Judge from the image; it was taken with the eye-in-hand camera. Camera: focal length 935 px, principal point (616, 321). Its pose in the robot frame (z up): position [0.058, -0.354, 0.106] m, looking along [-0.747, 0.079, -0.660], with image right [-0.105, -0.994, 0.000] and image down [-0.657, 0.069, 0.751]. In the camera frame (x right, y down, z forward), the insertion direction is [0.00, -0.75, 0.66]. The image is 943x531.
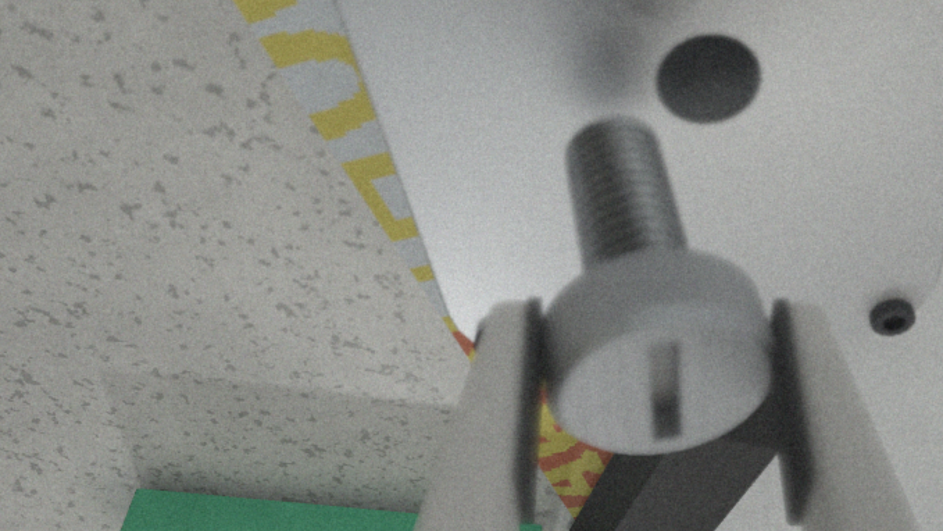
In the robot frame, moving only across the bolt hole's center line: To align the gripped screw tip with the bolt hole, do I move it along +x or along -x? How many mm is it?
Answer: +x, 2 mm

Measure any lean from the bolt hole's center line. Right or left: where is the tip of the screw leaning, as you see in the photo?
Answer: left

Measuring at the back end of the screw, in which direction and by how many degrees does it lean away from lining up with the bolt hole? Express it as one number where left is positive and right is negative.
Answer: -8°

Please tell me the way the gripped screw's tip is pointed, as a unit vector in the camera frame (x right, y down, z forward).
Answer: [-0.14, -0.74, 0.65]

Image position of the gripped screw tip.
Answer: (611, 153)

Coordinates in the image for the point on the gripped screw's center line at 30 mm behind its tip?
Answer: (664, 388)

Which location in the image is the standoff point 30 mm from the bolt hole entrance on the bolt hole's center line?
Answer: (731, 292)

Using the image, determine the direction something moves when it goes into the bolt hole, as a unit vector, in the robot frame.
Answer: [0.00, 0.00, -1.00]

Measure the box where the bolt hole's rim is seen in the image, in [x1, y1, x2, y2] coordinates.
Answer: [655, 33, 761, 124]

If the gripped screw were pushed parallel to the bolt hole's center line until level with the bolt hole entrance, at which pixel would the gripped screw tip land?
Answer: (612, 108)

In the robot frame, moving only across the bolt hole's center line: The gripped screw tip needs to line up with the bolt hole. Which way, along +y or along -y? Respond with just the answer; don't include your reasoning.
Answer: -y

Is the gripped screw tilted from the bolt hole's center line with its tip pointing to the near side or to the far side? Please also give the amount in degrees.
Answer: near side, 1°

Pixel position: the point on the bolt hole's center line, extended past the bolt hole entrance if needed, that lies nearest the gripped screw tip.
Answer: (713, 125)

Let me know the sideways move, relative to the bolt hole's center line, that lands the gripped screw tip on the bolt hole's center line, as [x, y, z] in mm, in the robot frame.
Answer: [2.3, -10.3, 0.0]

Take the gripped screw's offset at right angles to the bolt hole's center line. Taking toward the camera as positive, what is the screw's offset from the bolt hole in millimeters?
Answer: -3 mm

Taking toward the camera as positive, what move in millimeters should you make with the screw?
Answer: 3 mm

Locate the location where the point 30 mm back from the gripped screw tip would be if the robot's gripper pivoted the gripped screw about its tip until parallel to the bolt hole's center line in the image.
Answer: (610, 391)

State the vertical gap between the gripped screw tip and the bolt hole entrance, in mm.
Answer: 8 mm

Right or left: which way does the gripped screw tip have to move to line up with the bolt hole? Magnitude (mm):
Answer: right, 10 mm

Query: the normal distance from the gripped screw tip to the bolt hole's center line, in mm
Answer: 11 mm
